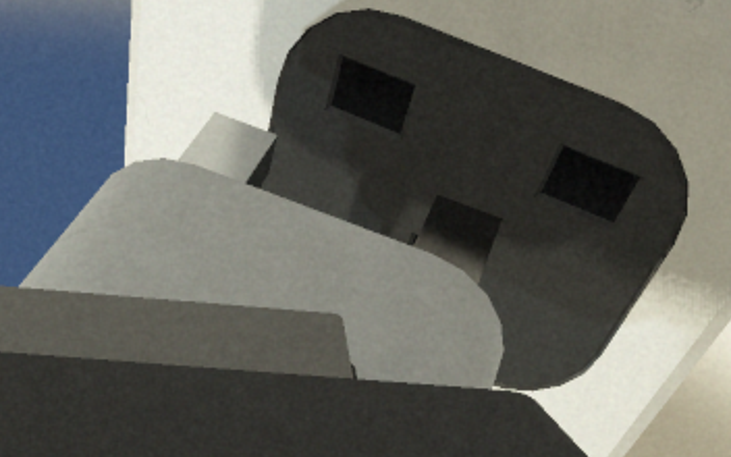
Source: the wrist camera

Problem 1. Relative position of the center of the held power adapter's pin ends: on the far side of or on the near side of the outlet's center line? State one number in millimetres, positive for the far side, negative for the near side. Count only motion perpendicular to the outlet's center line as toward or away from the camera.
4.4
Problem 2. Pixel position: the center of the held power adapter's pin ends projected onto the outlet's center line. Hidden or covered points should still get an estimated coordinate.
[415, 277]
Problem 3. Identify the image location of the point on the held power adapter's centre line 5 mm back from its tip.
[311, 292]
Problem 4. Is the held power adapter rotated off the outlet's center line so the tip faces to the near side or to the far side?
Far side
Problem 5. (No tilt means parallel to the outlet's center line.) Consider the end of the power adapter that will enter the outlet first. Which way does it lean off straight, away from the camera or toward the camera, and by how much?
Away from the camera, 6°
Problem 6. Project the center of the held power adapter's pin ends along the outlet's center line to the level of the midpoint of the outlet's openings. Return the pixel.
[359, 213]
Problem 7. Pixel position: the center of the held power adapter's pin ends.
[327, 264]
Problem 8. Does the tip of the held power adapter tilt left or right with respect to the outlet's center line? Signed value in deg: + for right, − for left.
-3
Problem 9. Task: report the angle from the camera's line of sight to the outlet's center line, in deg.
38
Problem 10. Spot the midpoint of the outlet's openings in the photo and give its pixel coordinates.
[445, 223]
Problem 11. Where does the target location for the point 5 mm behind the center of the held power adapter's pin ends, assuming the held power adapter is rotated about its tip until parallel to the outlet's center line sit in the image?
[307, 295]
